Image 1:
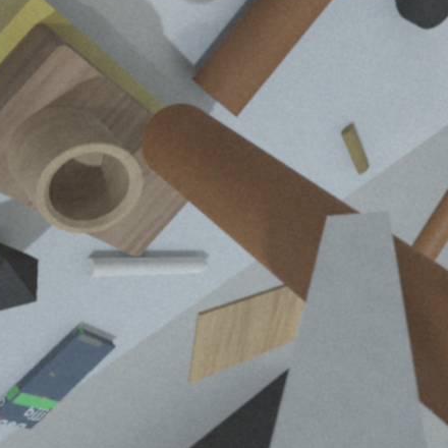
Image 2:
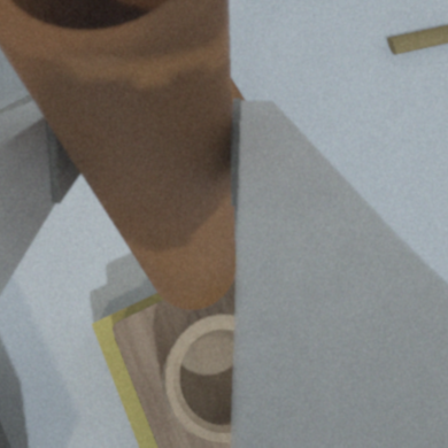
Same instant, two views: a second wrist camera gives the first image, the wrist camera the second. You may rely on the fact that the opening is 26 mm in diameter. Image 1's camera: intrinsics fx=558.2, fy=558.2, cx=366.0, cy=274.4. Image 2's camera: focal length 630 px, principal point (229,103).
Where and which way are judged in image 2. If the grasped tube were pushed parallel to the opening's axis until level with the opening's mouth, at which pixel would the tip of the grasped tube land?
(189,272)

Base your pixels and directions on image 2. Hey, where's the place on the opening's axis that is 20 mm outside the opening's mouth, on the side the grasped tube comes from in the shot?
(234,371)

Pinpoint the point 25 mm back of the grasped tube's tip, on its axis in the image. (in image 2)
(186,243)

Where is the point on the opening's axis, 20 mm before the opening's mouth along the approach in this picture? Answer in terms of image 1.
(121,223)

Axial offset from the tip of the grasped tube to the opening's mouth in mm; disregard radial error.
11.4 mm

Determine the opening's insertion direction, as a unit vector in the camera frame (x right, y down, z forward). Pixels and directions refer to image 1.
[-0.66, -0.59, 0.47]

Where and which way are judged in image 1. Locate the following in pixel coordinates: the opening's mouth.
(93,190)

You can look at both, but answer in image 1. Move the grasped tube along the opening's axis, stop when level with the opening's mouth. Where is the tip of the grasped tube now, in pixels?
(162,125)

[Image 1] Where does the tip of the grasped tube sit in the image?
(180,142)

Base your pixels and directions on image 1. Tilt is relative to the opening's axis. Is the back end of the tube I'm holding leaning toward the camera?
Yes.

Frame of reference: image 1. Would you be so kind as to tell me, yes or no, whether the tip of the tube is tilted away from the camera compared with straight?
Yes

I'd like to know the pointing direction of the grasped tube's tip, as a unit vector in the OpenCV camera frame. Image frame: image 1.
[-0.66, -0.49, 0.57]

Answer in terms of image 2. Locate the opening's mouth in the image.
(224,375)

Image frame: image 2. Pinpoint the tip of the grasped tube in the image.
(192,264)

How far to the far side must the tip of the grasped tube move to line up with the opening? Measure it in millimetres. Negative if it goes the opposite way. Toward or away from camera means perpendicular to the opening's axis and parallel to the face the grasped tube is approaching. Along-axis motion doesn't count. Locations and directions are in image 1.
2.6

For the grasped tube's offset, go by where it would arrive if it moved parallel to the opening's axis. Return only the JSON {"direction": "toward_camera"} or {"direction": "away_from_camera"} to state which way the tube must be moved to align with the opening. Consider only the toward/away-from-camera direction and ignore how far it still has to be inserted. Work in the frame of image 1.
{"direction": "away_from_camera"}

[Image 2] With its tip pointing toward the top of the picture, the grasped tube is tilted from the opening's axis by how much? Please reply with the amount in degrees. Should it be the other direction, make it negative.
-1

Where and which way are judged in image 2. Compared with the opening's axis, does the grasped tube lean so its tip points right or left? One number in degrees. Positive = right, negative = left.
8

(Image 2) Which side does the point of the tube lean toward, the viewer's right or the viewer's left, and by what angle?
The viewer's right, 8°
